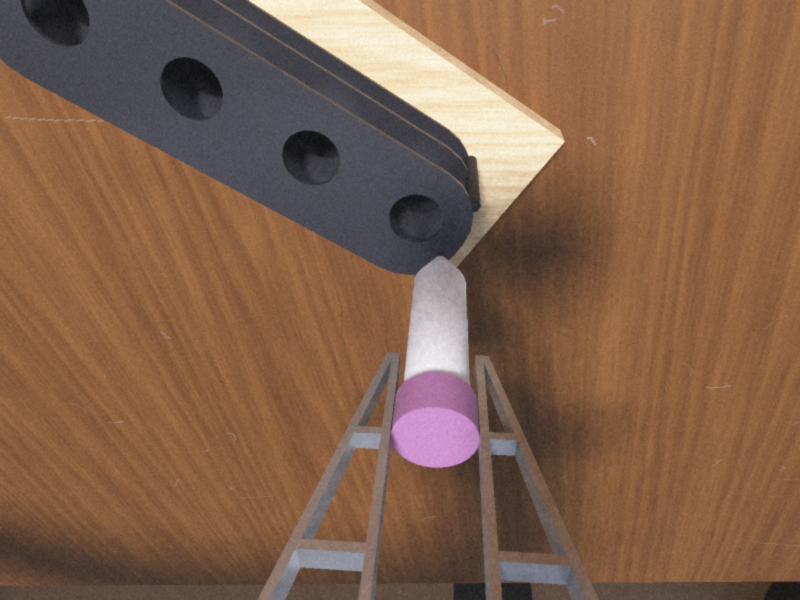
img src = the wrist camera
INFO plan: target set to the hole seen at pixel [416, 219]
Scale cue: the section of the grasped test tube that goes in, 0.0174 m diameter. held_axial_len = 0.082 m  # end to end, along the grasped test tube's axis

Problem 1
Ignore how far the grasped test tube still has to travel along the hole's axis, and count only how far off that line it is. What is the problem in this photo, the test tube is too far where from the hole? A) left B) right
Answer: B
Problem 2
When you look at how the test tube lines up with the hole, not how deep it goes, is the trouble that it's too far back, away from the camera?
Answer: Yes
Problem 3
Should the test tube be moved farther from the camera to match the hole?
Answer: No
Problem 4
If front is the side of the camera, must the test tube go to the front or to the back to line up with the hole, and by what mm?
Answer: To the front, 15.7 mm.
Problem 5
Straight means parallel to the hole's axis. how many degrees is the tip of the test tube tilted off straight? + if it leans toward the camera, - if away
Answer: -4.1°
